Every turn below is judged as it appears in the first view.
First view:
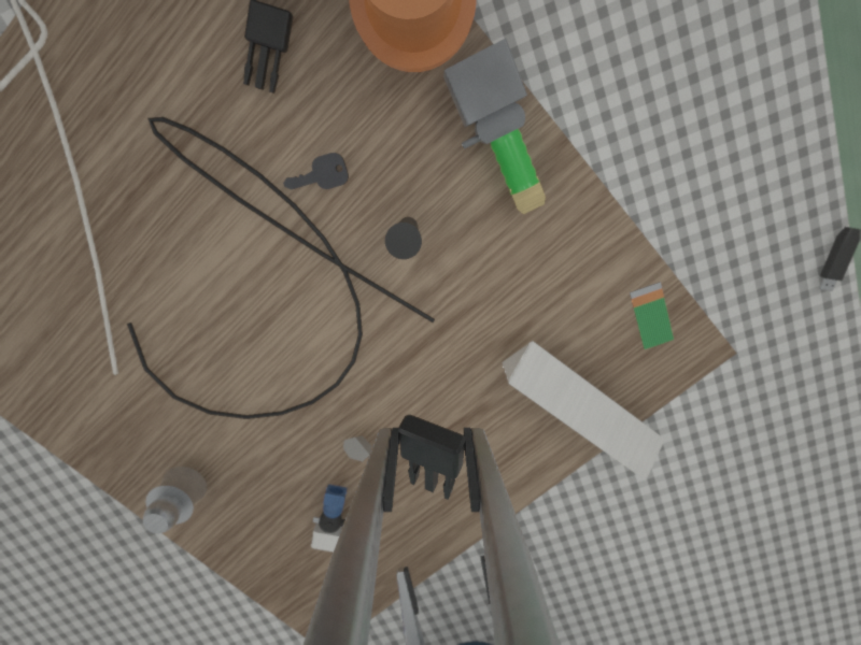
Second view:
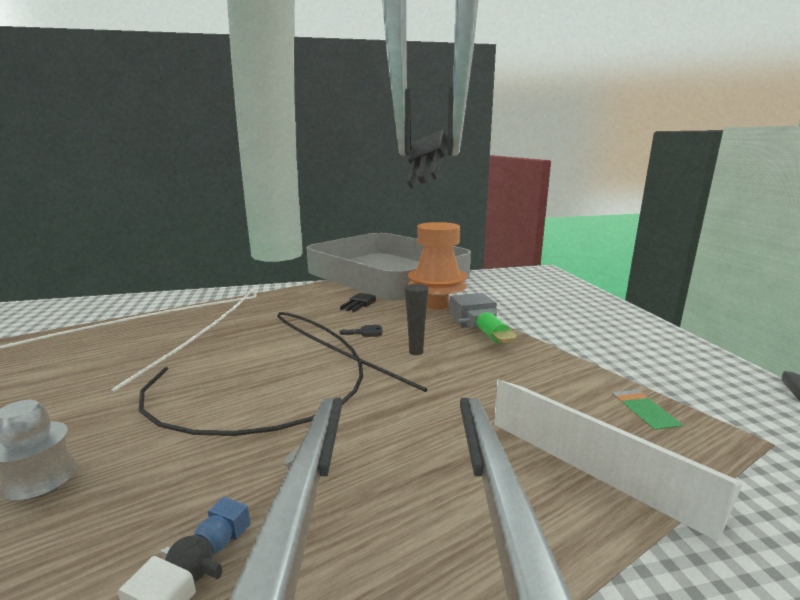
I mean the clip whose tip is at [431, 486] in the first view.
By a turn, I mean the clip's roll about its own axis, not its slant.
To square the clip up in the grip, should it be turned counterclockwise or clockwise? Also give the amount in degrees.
24.0° counterclockwise
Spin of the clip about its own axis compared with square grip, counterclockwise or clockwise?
Clockwise
